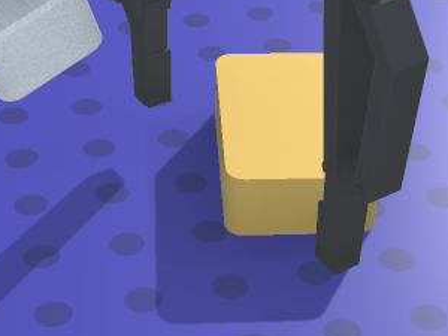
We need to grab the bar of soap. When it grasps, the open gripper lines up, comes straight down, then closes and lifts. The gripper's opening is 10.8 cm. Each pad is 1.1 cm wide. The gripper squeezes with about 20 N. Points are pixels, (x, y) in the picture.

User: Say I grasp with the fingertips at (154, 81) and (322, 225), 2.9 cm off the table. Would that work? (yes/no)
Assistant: no
